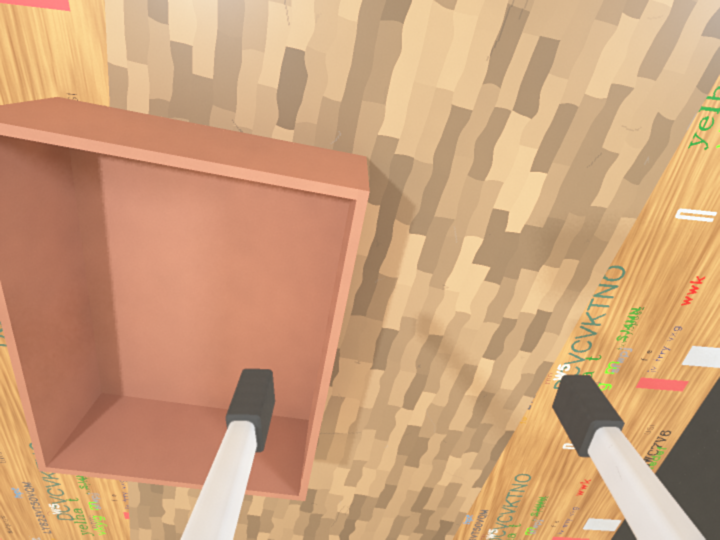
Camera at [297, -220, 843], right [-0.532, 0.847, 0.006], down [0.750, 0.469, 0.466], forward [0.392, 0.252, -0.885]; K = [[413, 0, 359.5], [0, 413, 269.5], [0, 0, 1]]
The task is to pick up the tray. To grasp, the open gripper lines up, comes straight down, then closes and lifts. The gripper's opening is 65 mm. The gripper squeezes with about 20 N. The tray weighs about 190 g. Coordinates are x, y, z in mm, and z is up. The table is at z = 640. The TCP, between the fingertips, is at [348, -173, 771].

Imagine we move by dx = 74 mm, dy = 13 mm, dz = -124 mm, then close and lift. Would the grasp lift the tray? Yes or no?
Yes

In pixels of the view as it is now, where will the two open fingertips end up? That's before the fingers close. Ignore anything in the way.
[275, 323] and [388, 325]

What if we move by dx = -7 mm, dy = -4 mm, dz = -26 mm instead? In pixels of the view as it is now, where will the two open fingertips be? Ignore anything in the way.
[290, 294] and [524, 299]

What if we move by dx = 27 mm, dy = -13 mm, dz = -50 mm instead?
[231, 320] and [415, 324]

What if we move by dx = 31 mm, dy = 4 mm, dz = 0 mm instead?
[234, 467] and [482, 471]

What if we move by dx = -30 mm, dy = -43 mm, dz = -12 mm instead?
[158, 159] and [483, 169]
